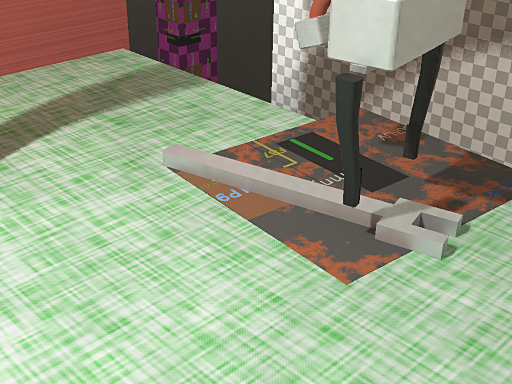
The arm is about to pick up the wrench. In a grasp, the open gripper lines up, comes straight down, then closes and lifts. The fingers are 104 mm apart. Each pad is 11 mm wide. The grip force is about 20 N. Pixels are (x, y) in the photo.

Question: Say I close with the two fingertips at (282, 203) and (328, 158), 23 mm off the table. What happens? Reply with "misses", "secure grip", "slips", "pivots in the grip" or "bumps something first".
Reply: misses
